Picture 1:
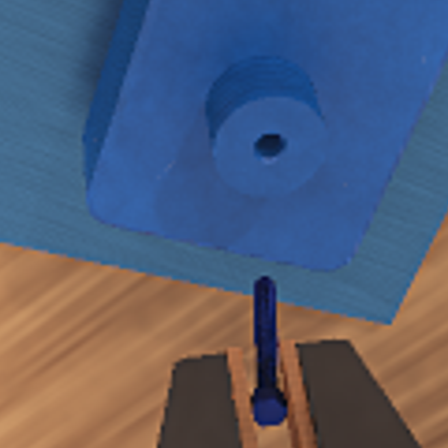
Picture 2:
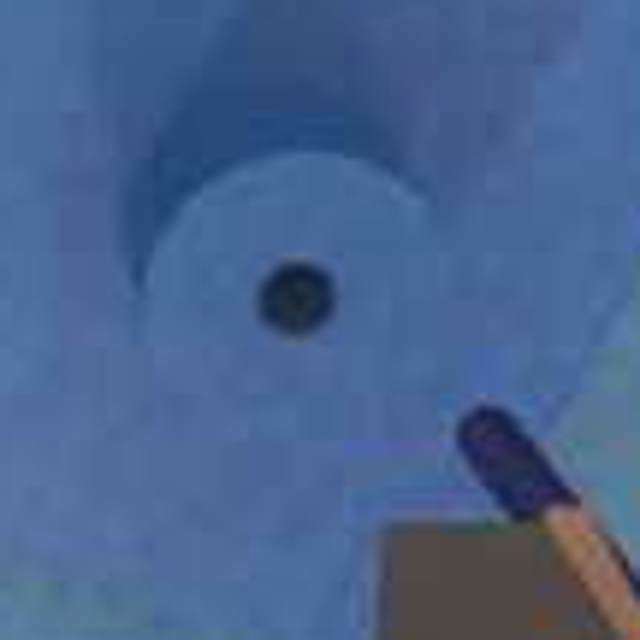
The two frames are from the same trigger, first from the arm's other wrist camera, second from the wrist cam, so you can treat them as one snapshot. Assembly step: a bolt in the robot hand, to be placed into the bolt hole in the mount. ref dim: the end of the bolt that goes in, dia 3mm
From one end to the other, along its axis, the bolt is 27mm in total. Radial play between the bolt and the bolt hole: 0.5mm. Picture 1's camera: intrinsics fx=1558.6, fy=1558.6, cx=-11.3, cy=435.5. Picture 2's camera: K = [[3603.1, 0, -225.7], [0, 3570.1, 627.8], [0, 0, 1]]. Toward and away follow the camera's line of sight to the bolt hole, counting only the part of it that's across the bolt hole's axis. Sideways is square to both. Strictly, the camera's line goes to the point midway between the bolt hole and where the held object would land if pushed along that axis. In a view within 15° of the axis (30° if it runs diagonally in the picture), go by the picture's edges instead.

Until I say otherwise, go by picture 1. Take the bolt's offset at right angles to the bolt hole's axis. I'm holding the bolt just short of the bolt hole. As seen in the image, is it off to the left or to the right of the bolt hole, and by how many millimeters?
To the left, 4.9 mm

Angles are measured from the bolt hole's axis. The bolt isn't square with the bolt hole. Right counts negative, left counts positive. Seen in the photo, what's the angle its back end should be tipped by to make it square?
-6°

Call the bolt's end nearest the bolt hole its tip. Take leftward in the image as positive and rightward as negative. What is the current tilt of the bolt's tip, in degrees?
-6°

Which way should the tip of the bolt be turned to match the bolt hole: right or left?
Left

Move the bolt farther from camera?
No

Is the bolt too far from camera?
Yes
